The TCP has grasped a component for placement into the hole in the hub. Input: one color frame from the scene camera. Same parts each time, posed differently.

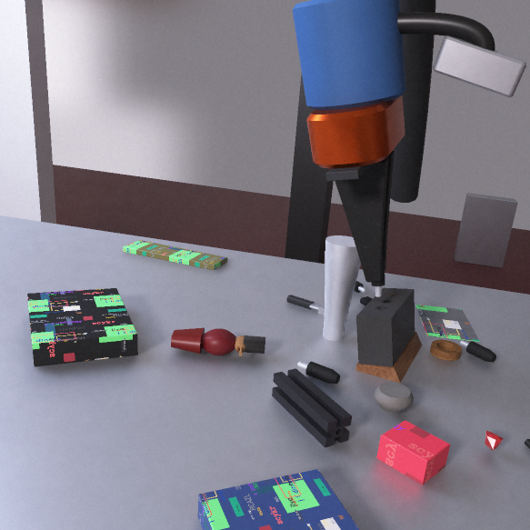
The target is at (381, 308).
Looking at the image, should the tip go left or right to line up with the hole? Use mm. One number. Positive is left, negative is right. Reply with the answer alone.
-1.7
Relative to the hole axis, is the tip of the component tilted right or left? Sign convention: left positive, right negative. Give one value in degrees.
0.0
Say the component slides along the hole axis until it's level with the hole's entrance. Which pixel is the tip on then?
(379, 308)
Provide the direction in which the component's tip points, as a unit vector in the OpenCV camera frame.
[0.07, 0.95, 0.31]

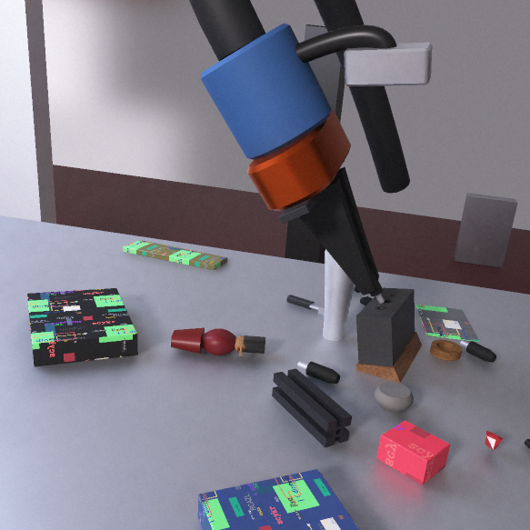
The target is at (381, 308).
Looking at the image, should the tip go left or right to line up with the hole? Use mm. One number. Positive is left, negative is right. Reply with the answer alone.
+1.2
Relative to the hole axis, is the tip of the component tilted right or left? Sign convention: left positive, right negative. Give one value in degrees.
-23.3
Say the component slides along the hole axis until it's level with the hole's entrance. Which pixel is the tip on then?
(382, 305)
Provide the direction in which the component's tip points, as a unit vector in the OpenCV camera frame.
[0.47, 0.79, 0.40]

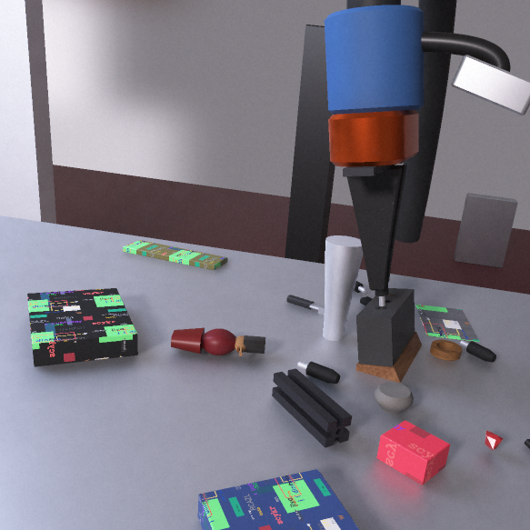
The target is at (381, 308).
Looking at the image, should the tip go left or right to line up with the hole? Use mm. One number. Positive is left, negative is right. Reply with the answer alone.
+1.3
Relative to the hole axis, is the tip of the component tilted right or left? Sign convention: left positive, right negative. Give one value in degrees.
-0.9
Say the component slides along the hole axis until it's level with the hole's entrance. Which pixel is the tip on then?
(382, 306)
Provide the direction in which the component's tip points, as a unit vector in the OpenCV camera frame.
[0.08, 0.95, 0.30]

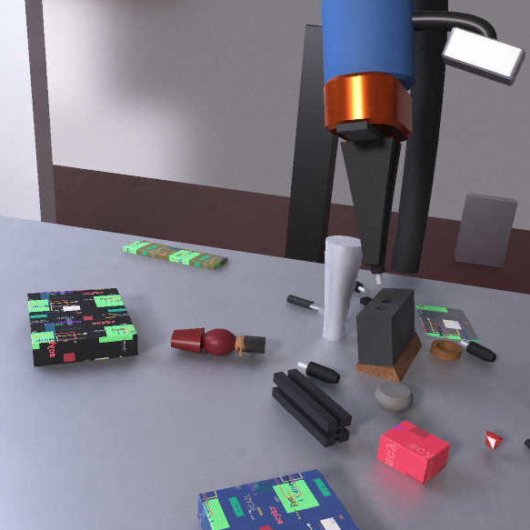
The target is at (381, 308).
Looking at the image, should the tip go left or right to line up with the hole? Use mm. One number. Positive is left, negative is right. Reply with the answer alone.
-0.2
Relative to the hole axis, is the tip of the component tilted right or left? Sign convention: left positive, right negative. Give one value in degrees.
-5.3
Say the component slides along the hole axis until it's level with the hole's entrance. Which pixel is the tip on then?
(380, 307)
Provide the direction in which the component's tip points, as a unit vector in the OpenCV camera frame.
[0.16, 0.94, 0.31]

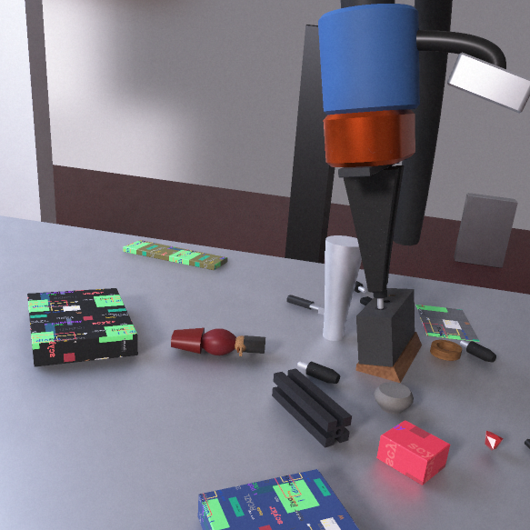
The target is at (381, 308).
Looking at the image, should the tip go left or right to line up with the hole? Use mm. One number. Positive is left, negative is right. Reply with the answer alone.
-0.2
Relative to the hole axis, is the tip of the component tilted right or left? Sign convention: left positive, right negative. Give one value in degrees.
0.0
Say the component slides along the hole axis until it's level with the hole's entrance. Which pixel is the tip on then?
(380, 308)
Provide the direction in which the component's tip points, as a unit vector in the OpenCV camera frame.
[0.07, 0.95, 0.31]

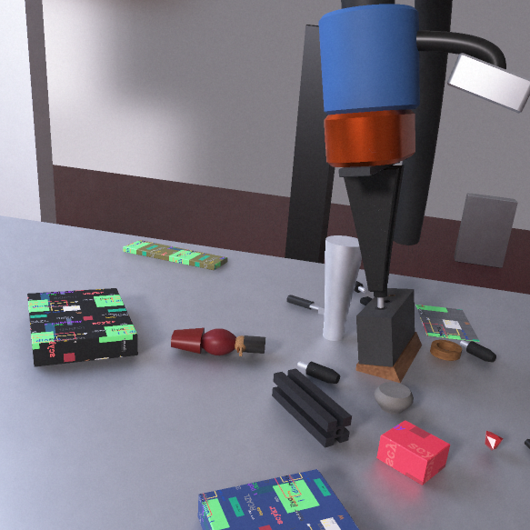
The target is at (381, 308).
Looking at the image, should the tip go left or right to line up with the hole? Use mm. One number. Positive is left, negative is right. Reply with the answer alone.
0.0
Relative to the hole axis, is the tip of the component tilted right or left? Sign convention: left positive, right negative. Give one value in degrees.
0.0
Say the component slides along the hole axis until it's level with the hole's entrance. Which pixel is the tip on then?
(381, 308)
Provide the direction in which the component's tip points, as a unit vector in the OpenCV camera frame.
[0.07, 0.95, 0.31]

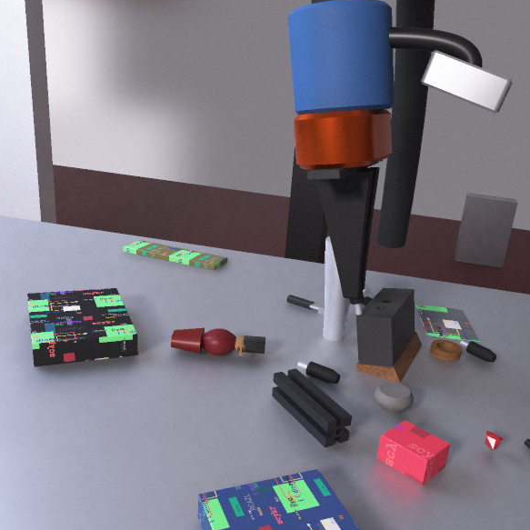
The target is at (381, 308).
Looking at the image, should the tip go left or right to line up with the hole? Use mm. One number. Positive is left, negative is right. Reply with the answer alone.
-18.4
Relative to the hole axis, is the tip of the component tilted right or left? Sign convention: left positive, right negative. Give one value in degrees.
-7.4
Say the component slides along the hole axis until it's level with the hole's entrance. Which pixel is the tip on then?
(359, 316)
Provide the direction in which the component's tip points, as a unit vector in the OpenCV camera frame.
[0.19, 0.94, 0.26]

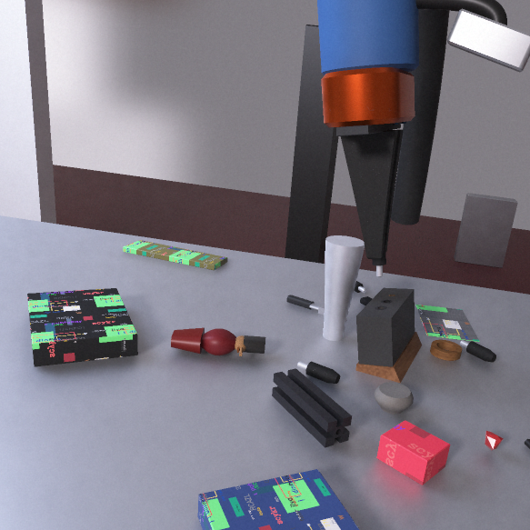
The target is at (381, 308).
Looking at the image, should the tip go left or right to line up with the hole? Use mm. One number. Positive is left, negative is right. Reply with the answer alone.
-0.1
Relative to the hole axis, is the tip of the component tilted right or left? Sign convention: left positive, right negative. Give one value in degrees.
0.0
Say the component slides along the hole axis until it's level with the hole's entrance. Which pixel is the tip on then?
(380, 308)
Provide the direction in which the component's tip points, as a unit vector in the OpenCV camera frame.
[0.07, 0.95, 0.31]
